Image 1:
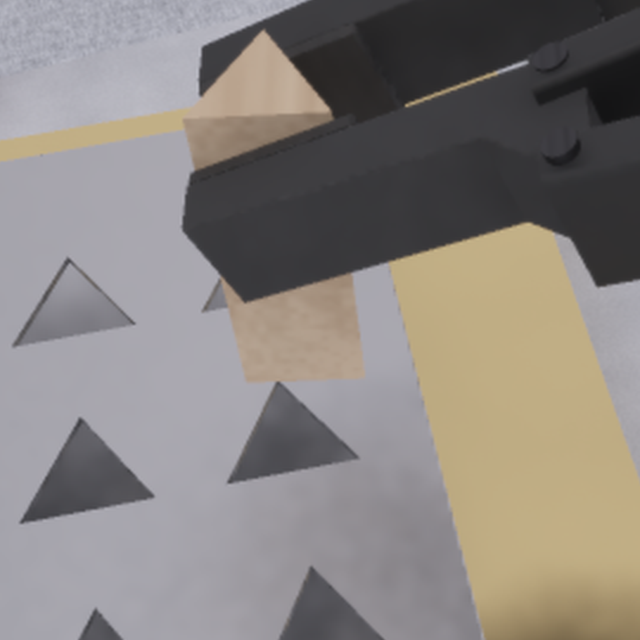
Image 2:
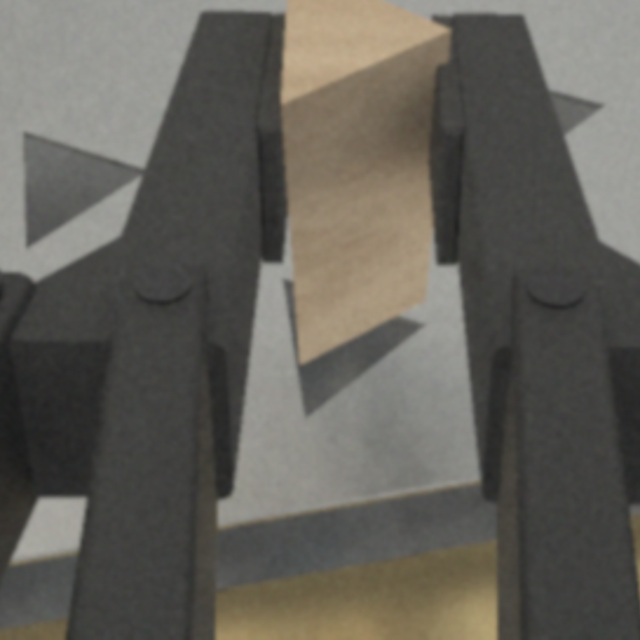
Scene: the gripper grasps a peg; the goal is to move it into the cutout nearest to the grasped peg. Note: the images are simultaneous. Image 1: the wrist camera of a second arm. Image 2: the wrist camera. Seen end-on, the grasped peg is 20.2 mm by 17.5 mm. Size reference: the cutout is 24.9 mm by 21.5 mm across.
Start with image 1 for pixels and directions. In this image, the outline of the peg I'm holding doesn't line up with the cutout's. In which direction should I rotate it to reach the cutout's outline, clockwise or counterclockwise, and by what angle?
Counterclockwise, 11°.
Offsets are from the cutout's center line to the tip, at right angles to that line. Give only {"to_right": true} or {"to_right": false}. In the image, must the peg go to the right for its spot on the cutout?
{"to_right": false}
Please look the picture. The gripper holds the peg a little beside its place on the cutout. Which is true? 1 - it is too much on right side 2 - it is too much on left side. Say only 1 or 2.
1
